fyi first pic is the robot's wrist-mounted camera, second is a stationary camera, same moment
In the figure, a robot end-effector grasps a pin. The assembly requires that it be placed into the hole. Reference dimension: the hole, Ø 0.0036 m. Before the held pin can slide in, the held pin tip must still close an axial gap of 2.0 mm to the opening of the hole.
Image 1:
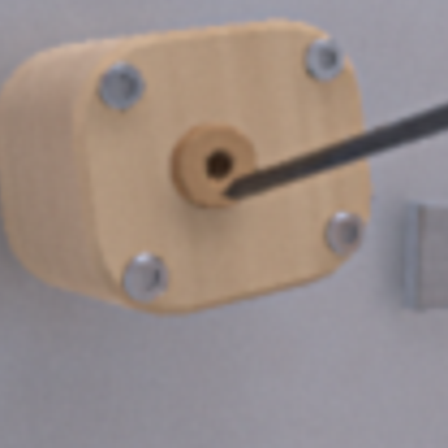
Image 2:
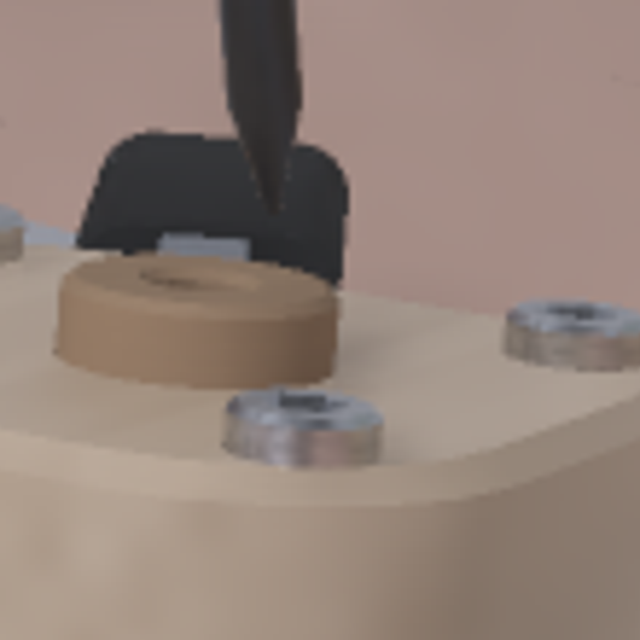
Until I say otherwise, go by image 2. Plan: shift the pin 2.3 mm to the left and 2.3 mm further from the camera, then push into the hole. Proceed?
No. That move goes the wrong way. Tilt the pin's tail end 9 degrees to the right and 7 degrees further from the camera, pivoting on its tip. Move the pin 2.3 mm to the left and 2.3 mm nearer to the camera. Then push it straight in.
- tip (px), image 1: (221, 195)
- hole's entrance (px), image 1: (219, 166)
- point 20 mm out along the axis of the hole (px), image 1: (299, 170)
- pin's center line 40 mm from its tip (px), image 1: (423, 124)
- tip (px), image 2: (273, 214)
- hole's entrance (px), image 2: (201, 279)
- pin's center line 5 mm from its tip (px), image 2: (262, 72)
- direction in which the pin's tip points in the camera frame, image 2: [0.12, 0.87, 0.48]
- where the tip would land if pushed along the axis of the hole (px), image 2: (268, 271)
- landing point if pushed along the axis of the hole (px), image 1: (214, 194)
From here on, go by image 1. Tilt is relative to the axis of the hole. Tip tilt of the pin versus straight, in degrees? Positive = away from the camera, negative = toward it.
-2°
